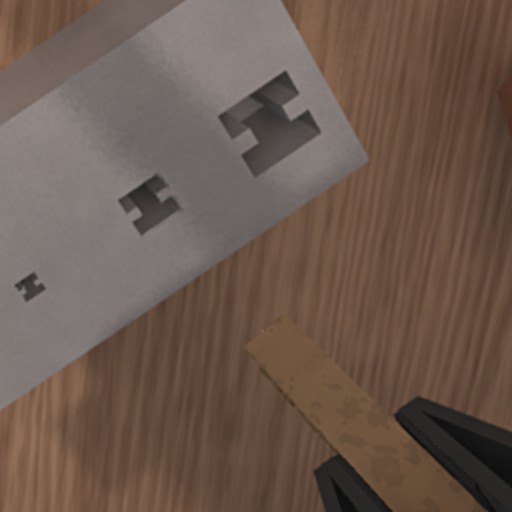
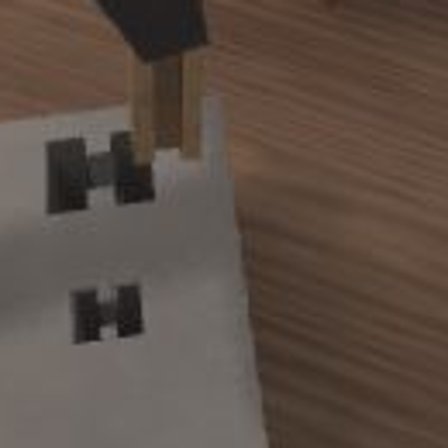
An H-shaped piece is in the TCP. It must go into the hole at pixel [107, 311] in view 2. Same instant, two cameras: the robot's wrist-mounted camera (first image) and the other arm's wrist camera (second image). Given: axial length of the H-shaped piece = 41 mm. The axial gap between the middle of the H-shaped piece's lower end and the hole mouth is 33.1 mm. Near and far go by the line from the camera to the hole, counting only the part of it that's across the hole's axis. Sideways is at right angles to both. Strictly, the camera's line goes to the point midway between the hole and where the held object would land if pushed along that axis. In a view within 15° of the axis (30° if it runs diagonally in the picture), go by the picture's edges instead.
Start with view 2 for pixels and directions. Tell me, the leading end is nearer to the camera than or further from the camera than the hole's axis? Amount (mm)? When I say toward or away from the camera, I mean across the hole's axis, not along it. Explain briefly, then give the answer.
View 2: leading end at (165, 142), hole at (107, 311)
View 1: leading end at (273, 343), hole at (150, 205)
Let g be the gap along the axis, d the offset away from view 2's camera, and s the offset to the right in view 2
s ≈ 14.1 mm
In view 2 it looks 22.0 mm out along the axis: 0.67 g + 0.74 d - 0.03 s = 22.0
In view 1 it looks 0.0 mm across the axis (right is positive): 1.0 d - 0.04 s = 0.0
Solving: g = 32.8 mm, d = 0.6 mm
Answer: 0.6 mm further

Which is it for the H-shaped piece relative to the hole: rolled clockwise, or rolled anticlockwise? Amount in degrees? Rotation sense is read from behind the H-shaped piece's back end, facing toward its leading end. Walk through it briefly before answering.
Across its leading end, its midline runs from (132, 144) to (197, 140)
Matched to the hole, that would run from (132, 143) to (198, 141)
So it's rolled about 2° anticlockwise
Answer: 2° anticlockwise

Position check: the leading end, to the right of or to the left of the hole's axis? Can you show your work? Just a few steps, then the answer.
Leading end at (165, 142), hole at (107, 311)
Gap along the axis ≈ 33.1 mm
Pushed straight in, it lands at (192, 290)
Its miss has a component of 88.0 px to the right
Scale that way ≈ 6.23 px/mm
Offset = 88.0 / 6.23 = 14.1 mm
Answer: Right

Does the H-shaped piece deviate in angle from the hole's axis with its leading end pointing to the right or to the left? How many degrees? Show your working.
Leading end at (165, 142)
10 mm back along its center line: (164, 87)
If it were straight, that would be at (155, 91)
The difference has a component of 9.5 px to the right
At about 7.07 px/mm, that's 9.5 / 7.07 = 1.3 mm
Its back end leans asin(1.3 / 10) = 7° that way, so its leading end points to the left
Answer: 7° left
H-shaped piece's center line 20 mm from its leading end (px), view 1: (360, 435)
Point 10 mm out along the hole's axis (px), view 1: (171, 229)
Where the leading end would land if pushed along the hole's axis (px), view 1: (186, 246)

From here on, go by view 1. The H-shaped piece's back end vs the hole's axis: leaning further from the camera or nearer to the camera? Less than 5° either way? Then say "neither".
Further
